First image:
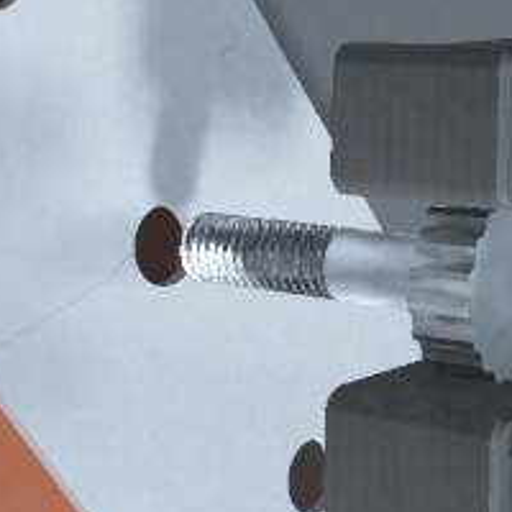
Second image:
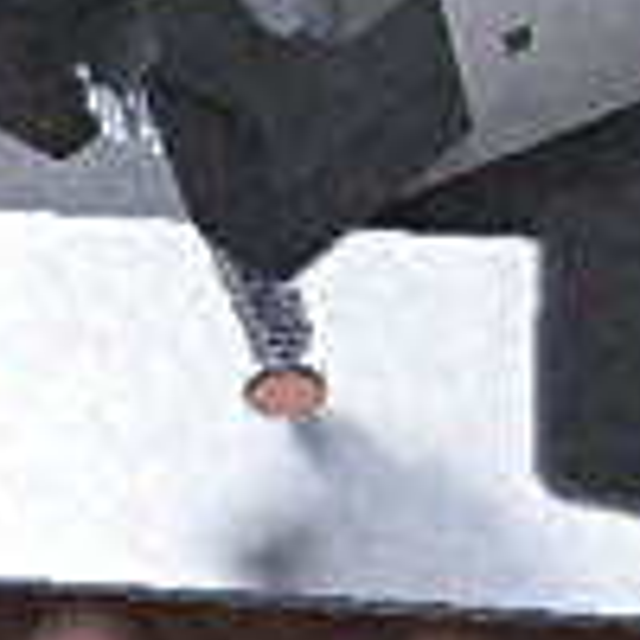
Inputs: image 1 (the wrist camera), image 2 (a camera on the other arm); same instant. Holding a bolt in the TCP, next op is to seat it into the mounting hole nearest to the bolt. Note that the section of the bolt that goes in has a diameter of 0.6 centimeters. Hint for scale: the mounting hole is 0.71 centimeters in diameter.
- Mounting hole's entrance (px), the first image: (165, 245)
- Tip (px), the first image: (201, 246)
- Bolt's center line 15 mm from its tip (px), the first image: (346, 264)
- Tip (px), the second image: (280, 344)
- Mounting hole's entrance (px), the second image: (285, 390)
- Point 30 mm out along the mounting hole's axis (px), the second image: (242, 77)
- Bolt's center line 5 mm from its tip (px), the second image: (264, 297)
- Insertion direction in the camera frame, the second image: [0.02, 0.61, 0.79]
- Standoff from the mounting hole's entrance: 5 mm
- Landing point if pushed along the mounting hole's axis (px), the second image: (286, 390)
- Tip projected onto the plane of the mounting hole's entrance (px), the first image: (164, 244)

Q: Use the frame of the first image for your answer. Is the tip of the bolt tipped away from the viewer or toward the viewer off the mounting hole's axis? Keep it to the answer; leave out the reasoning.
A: Toward

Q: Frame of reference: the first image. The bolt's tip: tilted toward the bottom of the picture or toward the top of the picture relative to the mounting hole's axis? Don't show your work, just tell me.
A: Up

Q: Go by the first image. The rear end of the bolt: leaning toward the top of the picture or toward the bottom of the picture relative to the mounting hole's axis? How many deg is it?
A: Down, 4°
